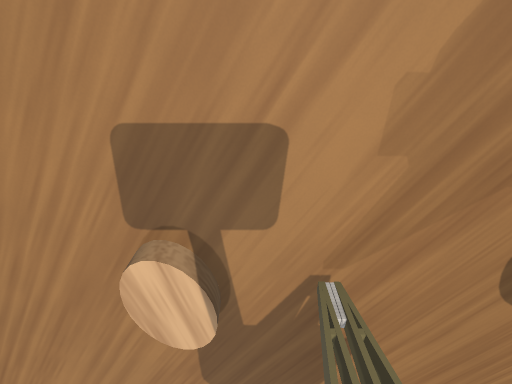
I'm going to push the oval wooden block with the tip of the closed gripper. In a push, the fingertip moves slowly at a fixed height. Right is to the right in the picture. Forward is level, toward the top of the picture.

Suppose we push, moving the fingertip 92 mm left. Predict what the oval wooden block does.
It slides, and turns counterclockwise by about 45° (seen from above).
